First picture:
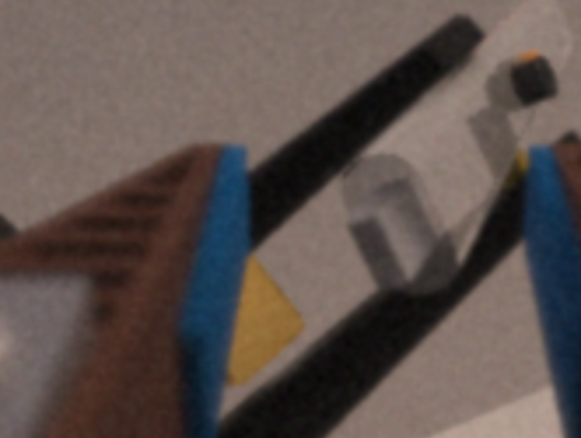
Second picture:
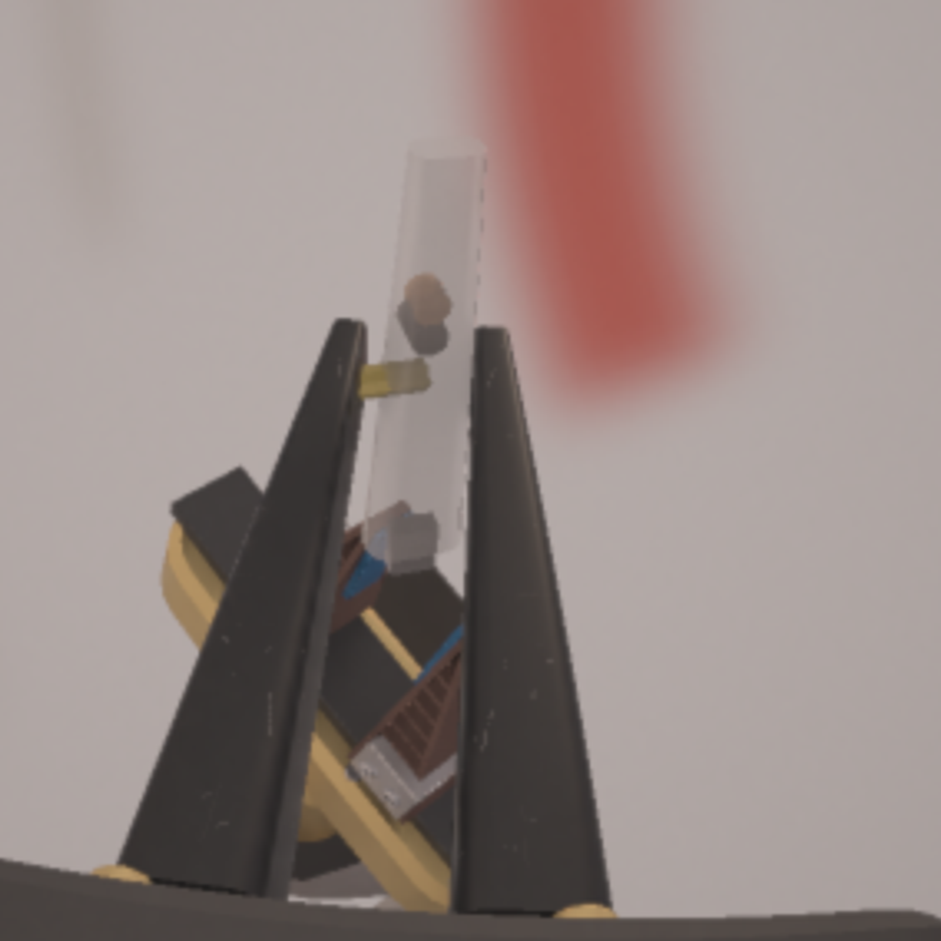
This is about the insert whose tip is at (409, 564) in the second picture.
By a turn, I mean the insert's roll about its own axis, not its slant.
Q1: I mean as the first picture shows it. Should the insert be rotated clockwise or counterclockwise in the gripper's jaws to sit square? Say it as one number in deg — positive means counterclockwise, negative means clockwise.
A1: 19.8

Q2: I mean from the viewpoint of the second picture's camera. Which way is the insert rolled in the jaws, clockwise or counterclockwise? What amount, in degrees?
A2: Counterclockwise, 19.8 deg

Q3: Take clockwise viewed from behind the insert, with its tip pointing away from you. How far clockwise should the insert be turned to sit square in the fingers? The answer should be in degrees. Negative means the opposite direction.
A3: 19.8

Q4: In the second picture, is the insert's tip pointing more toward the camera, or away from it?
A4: Away

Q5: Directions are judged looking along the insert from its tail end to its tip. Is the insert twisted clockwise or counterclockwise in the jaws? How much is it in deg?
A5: Counterclockwise, 19.8 deg
